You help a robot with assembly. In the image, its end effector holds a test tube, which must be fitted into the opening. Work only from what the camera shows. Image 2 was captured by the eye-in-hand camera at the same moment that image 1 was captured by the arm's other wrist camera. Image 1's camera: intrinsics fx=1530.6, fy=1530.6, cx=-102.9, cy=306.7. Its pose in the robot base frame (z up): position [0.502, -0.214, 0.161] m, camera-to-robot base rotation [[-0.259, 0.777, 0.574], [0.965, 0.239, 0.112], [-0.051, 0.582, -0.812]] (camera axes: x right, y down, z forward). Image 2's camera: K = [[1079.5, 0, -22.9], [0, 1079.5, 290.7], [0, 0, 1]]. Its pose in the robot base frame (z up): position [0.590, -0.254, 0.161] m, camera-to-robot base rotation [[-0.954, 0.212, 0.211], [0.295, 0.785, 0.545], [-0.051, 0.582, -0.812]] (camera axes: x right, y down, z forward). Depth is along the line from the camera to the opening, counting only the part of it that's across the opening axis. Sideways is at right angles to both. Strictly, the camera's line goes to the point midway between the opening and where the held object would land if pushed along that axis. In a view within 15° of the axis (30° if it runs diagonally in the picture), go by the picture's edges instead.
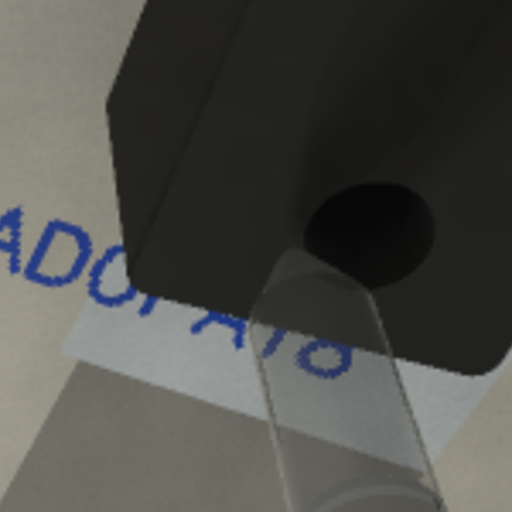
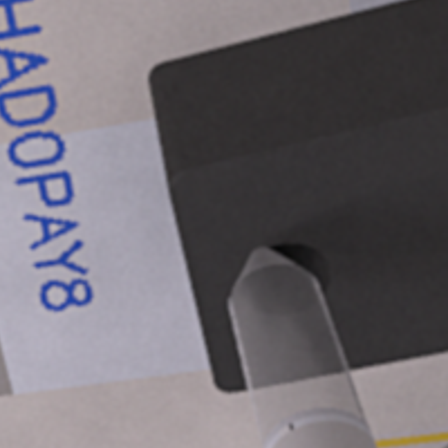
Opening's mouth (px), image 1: x=369, y=237
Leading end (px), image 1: x=294, y=260
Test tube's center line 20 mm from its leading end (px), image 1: x=326, y=374
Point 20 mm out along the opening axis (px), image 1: x=409, y=347
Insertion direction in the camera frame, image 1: [0.05, -0.58, 0.81]
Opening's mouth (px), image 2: x=285, y=279
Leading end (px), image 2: x=261, y=256
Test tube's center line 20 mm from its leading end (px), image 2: x=285, y=336
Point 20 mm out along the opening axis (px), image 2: x=310, y=359
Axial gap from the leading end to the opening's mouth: 3.6 mm
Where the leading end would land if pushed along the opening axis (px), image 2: x=258, y=243
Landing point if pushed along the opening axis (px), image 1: x=288, y=242
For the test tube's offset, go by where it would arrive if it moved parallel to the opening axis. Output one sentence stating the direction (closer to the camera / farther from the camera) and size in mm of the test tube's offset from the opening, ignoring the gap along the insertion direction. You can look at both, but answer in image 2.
The test tube is 8.3 mm closer to the camera.
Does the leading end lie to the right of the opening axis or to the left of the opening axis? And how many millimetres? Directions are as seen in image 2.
Left, 2.4 mm
